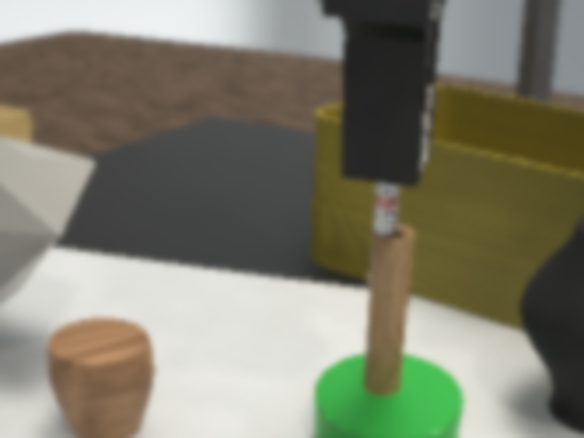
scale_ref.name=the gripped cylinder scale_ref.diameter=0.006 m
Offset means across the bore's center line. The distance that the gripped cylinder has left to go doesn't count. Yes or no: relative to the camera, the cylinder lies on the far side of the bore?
No
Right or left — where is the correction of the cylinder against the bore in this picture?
Right
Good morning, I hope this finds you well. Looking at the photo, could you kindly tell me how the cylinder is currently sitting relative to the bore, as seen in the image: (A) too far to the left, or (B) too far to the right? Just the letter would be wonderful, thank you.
A
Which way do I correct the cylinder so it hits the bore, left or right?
right
